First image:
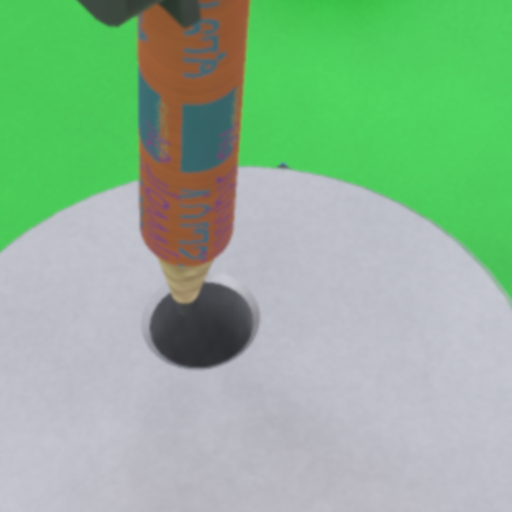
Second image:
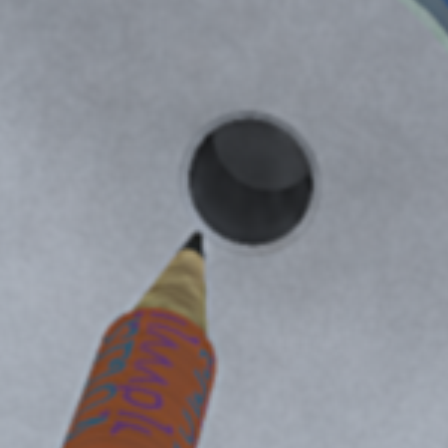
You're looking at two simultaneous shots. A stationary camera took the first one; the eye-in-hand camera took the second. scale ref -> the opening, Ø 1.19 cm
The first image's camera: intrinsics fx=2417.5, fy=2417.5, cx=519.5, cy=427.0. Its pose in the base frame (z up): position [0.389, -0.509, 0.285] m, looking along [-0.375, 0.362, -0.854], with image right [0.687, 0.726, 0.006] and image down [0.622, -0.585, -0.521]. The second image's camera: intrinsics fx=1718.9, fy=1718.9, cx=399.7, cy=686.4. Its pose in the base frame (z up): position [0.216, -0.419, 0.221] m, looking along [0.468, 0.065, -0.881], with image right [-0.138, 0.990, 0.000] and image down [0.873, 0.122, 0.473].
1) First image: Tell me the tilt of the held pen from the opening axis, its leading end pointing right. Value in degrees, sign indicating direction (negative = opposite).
-5

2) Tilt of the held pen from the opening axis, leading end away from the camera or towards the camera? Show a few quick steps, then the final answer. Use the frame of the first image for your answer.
Leading end at (184, 311)
50 mm back along its center line: (190, 91)
If it were straight, that would be at (123, 8)
The difference has a component of 85.0 px towards the camera
At about 8.36 px/mm, that's 85.0 / 8.36 = 10.2 mm
Its back end leans asin(10.2 / 50) = 12° that way, so its leading end points away from the camera
Answer: away

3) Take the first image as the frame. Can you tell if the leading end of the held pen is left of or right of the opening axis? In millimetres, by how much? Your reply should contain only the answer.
left, 1.6 mm

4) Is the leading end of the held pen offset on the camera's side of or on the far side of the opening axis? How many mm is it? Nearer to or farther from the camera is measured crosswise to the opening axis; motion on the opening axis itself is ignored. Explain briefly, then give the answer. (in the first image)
The first image: leading end at (184, 311), opening at (200, 320)
The second image: leading end at (197, 236), opening at (249, 185)
Let g be the gap along the axis, d the offset away from the first image's camera, and s the offset to the right in the first image
s ≈ -1.6 mm
In the first image it looks 1.3 mm out along the axis: 0.57 g + 0.82 d = 1.3
In the second image it looks 5.9 mm out along the axis: 0.22 g - 0.94 d + 0.27 s = 5.9
Solving: g = 9.0 mm, d = -4.6 mm
Answer: camera's side, 4.6 mm

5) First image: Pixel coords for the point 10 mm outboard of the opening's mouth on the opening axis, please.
(191, 269)

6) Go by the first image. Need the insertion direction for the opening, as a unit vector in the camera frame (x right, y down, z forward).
[-0.01, 0.52, 0.85]

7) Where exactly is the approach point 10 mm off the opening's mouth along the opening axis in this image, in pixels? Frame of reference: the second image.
(241, 209)

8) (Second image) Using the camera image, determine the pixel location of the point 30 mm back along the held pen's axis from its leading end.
(142, 411)

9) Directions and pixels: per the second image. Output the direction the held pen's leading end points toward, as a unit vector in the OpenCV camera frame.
[0.05, -0.65, 0.76]

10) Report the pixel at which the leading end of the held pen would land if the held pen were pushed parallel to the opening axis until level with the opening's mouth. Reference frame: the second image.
(207, 213)

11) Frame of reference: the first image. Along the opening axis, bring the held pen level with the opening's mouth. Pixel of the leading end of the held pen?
(192, 356)
